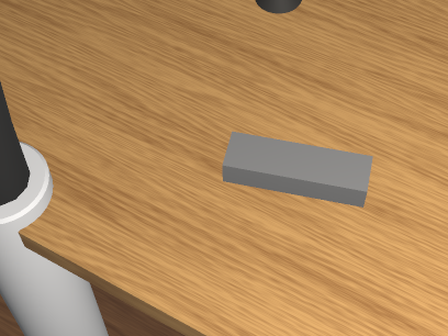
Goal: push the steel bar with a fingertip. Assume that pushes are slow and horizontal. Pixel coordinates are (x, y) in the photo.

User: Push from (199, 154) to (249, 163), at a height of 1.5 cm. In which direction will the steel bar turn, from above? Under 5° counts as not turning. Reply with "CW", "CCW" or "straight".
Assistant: straight

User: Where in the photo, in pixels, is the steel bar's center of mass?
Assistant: (296, 168)

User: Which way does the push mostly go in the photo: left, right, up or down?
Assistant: right
